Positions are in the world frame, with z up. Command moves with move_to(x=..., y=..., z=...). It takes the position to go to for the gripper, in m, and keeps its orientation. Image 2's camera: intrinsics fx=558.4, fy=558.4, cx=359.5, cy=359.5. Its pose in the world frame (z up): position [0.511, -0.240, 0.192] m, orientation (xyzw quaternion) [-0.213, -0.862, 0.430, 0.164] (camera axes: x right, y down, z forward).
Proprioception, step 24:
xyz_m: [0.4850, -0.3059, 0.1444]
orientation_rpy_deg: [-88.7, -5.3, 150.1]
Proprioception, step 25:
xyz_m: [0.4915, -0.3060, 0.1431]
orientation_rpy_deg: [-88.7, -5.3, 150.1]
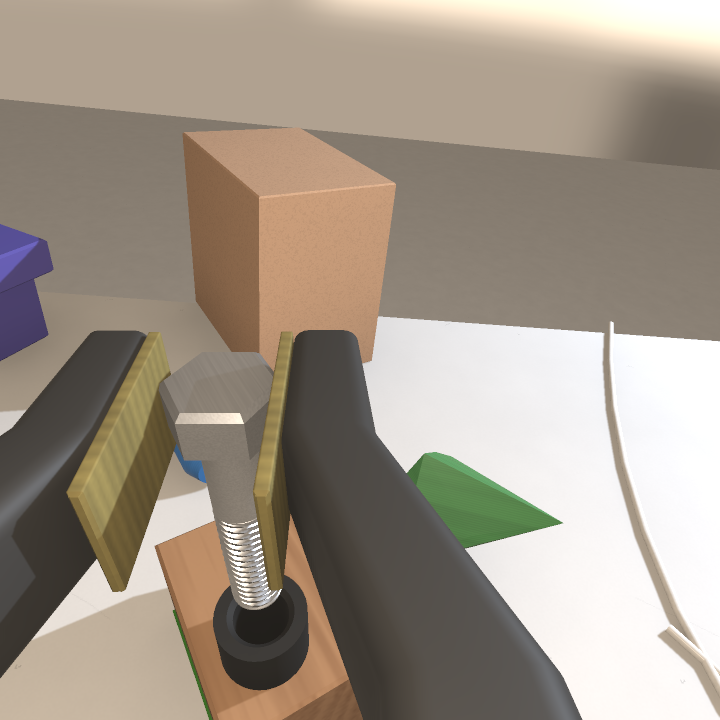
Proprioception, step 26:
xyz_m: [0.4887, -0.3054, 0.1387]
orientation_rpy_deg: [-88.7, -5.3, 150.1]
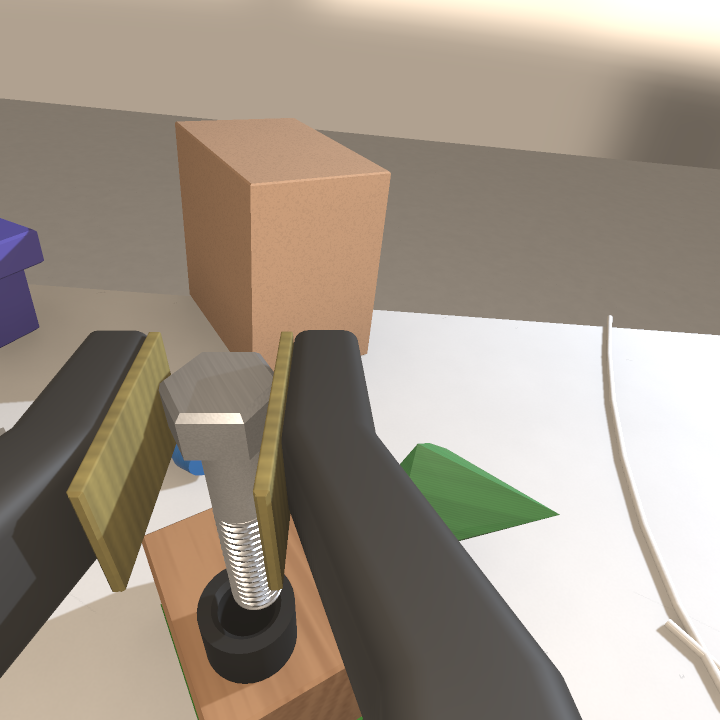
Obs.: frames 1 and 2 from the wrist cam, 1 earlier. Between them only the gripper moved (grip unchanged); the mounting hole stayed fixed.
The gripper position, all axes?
[0.4887, -0.3054, 0.1387]
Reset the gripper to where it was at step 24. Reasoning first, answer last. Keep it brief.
Now at [0.4887, -0.3054, 0.1387]
Move by [-0.0037, -0.0005, 0.0057]
x: 0.4887 - 0.0037 = 0.4850
y: -0.3054 - 0.0005 = -0.3059
z: 0.1387 + 0.0057 = 0.1444
=> move_to(x=0.4850, y=-0.3059, z=0.1444)
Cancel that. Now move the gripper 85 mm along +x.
move_to(x=0.5737, y=-0.3054, z=0.1387)
